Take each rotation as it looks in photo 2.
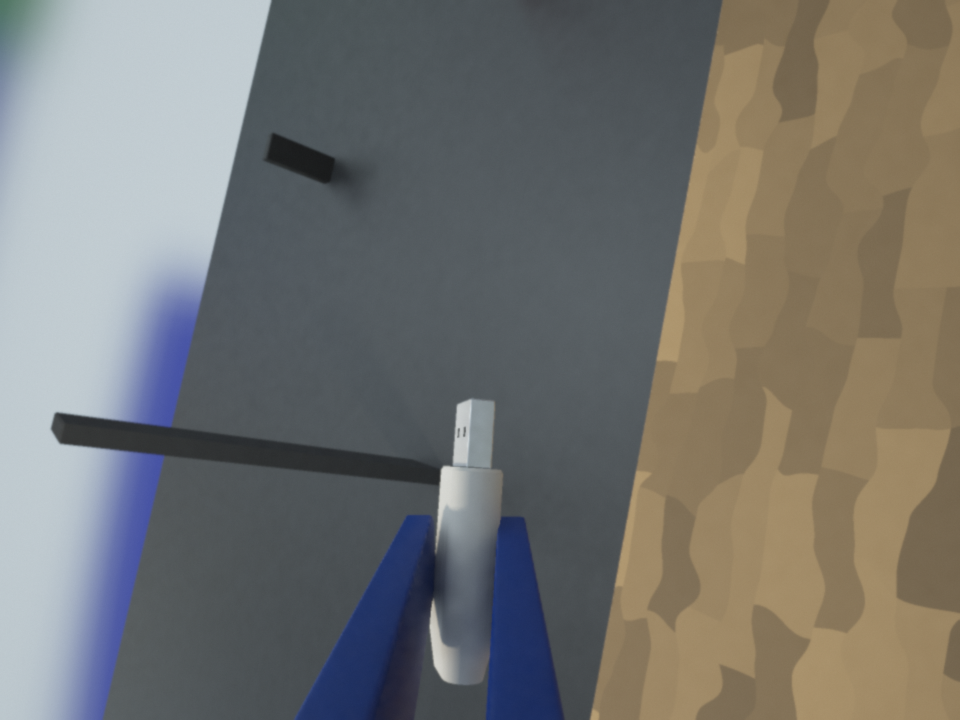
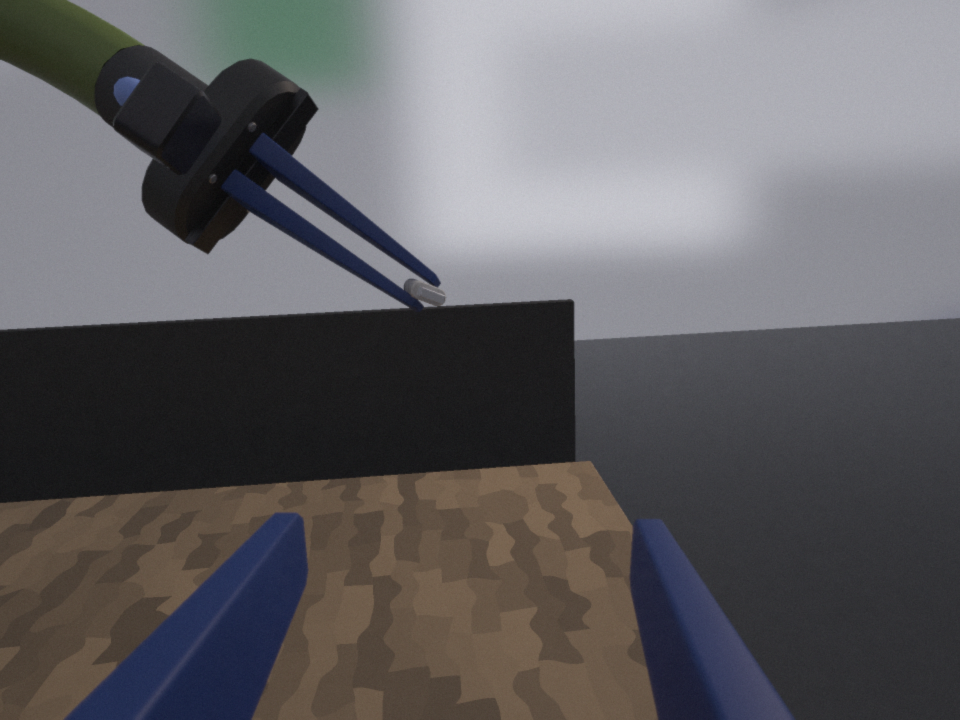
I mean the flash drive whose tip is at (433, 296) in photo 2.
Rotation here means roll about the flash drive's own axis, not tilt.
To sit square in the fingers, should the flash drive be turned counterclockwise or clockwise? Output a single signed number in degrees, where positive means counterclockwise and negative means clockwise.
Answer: -16
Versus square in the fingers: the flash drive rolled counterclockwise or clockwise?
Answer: Counterclockwise
